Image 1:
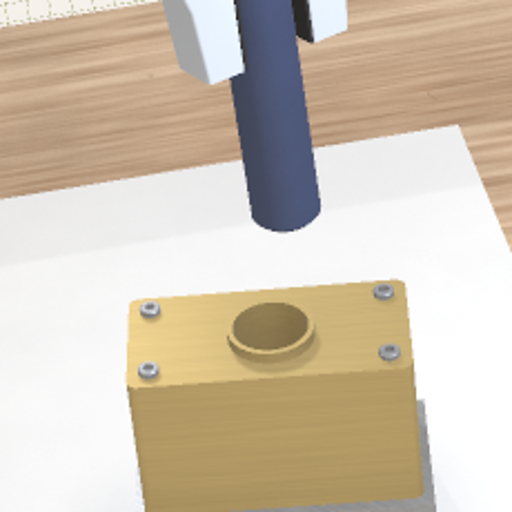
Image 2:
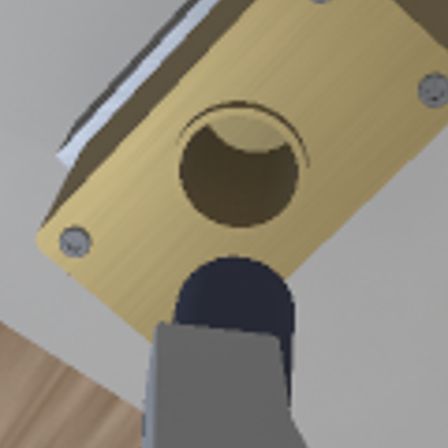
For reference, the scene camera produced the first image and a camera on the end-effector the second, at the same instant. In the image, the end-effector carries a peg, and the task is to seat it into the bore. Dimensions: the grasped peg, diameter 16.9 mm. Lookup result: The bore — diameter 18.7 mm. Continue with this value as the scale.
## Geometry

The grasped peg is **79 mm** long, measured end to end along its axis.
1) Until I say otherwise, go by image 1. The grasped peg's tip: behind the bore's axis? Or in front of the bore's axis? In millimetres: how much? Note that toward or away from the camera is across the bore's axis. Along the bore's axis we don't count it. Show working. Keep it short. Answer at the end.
Image 1: tip at (286, 215), bore at (270, 326)
Image 2: tip at (235, 307), bore at (238, 172)
Let g be the gap along the axis, d the offset away from image 1's camera, and s the offset to the right in image 1
s ≈ 6.9 mm
In image 1 it looks 25.9 mm out along the axis: 0.79 g + 0.61 d = 25.9
In image 2 it looks 4.0 mm across the axis (right is positive): 0.89 d - 0.46 s = 4.0
Solving: g = 26.6 mm, d = 8.1 mm
Final answer: 8.1 mm behind

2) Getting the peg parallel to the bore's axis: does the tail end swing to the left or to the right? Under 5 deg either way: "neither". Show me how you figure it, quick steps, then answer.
Tip at (286, 215)
50 mm back along its center line: (260, 40)
If it were straight, that would be at (268, 40)
The difference has a component of 8.4 px to the left
At about 4.31 px/mm, that's 8.4 / 4.31 = 1.9 mm
Its tail end leans asin(1.9 / 50) = 2° that way, so its tip points to the right
Final answer: neither

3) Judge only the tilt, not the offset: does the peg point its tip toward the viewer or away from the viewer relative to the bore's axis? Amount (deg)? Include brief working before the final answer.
If it were straight, the peg would be seen about 54° from end-on
It's seen about 55° from end-on
Its tail end leans 55 - 54 = 1° away from the viewer, so its tip points toward the viewer
Final answer: 1 deg toward

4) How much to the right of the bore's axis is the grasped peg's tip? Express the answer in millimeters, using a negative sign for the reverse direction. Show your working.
Tip at (286, 215), bore at (270, 326)
Gap along the axis ≈ 26.6 mm
Pushed straight in, it lands at (296, 302)
Its miss has a component of 28.2 px to the right
Scale that way ≈ 4.08 px/mm
Offset = 28.2 / 4.08 = 6.9 mm
Final answer: 6.9
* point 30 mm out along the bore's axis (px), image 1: (259, 226)
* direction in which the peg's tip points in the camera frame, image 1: [0.16, 0.86, 0.48]
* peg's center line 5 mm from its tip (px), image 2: (233, 321)
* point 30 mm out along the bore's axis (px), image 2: (220, 248)
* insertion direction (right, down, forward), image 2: [0.11, -0.38, 0.92]
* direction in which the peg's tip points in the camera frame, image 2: [0.08, -0.36, 0.93]
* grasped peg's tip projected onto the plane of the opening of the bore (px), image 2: (250, 234)

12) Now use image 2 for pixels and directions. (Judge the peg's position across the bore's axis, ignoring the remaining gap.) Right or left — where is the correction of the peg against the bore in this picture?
Left

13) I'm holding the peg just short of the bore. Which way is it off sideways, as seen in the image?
Right.
